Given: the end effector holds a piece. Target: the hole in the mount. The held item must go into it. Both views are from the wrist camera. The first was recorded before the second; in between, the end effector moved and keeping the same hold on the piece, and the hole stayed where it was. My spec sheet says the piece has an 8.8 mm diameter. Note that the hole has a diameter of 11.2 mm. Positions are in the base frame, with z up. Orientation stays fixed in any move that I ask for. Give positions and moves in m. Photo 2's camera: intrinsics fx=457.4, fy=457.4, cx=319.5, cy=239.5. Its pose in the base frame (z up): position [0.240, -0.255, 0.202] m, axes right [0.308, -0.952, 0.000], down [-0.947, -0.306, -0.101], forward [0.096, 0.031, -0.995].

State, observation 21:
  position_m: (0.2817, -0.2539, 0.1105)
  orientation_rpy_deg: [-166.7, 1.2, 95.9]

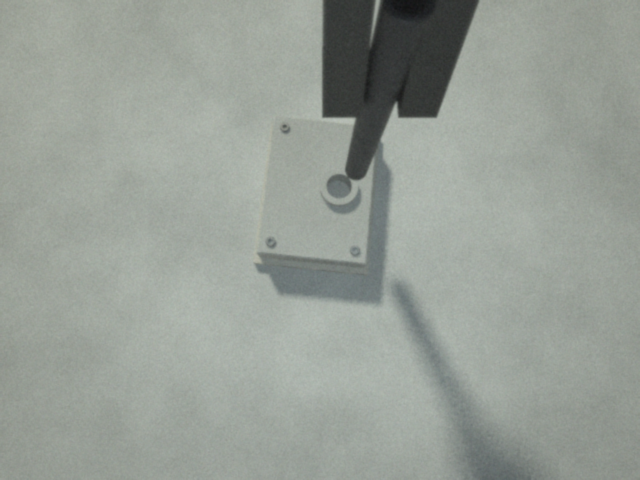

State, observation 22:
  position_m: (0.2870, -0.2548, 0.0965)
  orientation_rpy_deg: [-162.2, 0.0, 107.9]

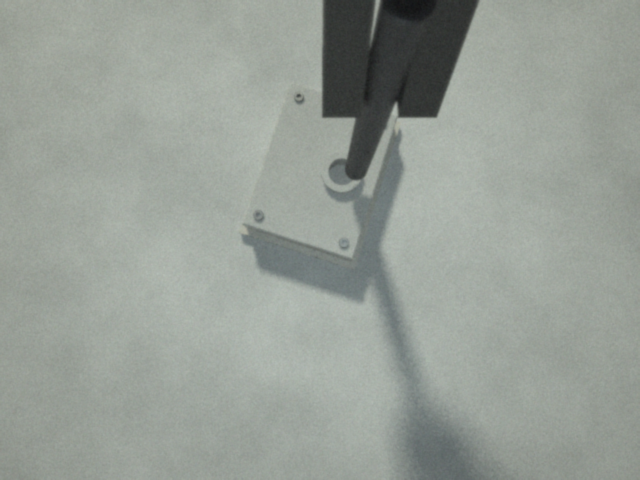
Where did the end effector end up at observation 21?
(0.2817, -0.2539, 0.1105)
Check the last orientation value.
[-162.2, 0.0, 107.9]
